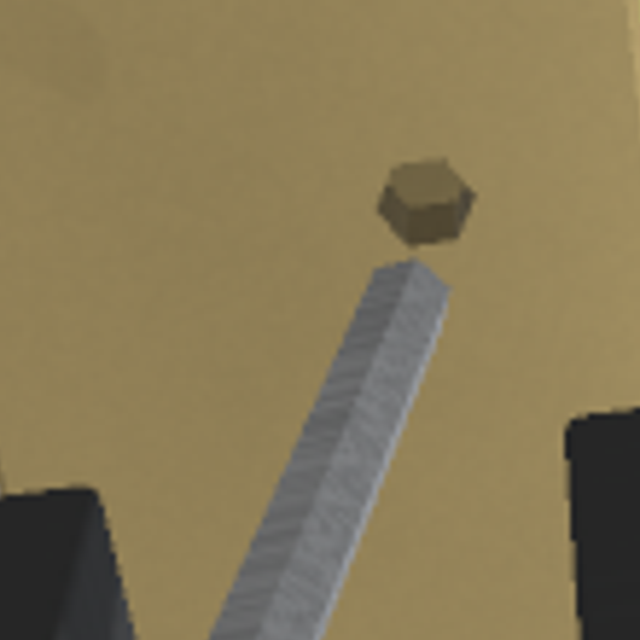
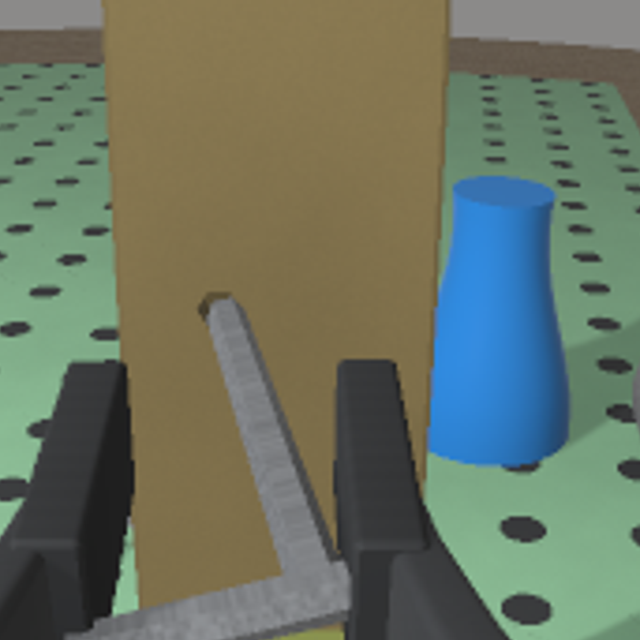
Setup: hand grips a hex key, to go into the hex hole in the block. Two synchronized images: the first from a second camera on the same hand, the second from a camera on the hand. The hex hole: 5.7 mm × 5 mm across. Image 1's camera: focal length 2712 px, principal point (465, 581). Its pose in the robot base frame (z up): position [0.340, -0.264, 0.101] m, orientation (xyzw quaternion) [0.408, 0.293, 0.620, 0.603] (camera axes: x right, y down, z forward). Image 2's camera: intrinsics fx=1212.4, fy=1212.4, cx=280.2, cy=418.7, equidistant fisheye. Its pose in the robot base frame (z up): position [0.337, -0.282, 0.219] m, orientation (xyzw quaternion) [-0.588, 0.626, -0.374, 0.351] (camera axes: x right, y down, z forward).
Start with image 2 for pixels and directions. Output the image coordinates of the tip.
(225, 314)
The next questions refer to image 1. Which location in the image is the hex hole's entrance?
(425, 203)
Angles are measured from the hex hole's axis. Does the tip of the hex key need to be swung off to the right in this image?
No.
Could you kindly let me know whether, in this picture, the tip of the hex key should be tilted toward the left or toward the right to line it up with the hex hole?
The tip should be tilted toward the left.
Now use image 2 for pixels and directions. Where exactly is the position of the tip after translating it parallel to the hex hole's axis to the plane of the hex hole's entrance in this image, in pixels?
(227, 292)
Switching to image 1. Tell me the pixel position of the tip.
(409, 295)
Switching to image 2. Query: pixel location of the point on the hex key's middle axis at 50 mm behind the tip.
(300, 535)
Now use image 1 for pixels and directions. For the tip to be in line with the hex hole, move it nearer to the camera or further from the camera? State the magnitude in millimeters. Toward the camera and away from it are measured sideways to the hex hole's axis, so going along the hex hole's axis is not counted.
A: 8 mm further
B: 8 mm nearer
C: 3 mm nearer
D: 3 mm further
C
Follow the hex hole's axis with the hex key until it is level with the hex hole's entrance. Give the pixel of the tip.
(411, 244)
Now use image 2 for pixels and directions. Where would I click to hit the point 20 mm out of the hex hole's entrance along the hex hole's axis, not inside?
(211, 378)
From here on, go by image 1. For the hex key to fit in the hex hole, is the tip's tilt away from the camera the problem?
No
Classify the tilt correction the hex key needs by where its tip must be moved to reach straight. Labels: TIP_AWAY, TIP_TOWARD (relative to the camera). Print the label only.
TIP_AWAY
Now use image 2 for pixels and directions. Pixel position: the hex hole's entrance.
(219, 309)
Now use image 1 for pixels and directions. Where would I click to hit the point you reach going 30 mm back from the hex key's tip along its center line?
(288, 586)
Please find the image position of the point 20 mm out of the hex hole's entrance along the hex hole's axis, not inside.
(421, 356)
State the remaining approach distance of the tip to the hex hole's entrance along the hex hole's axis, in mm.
7 mm
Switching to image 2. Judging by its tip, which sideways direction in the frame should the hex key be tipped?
Right
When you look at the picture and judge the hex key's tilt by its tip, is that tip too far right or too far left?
The tip is too far left.
